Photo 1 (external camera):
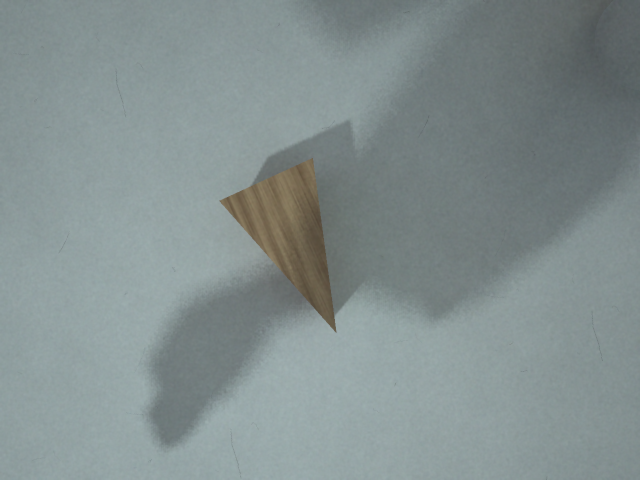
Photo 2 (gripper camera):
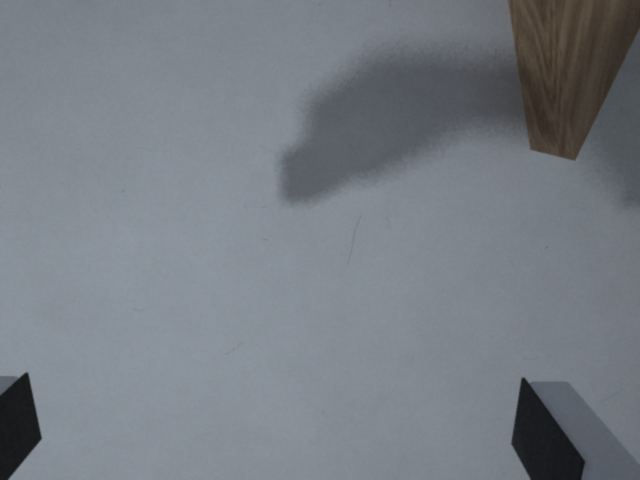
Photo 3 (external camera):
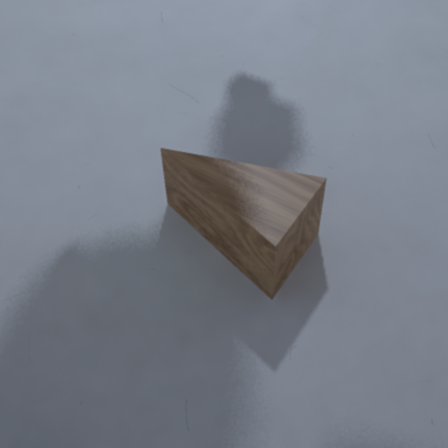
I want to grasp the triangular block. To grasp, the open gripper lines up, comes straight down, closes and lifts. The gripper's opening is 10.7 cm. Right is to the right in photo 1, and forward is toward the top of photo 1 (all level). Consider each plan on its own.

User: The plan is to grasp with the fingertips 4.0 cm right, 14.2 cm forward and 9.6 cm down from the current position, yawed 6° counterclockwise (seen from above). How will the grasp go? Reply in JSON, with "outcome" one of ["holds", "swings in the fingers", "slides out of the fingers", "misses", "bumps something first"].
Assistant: {"outcome": "holds"}

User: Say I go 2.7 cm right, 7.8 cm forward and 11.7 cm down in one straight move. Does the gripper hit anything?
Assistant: Yes.

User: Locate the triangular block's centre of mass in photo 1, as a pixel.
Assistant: (292, 231)

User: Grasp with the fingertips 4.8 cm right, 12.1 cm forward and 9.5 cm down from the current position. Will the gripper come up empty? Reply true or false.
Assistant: false

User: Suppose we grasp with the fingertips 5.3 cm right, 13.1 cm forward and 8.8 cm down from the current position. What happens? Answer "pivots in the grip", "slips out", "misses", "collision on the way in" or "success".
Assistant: success
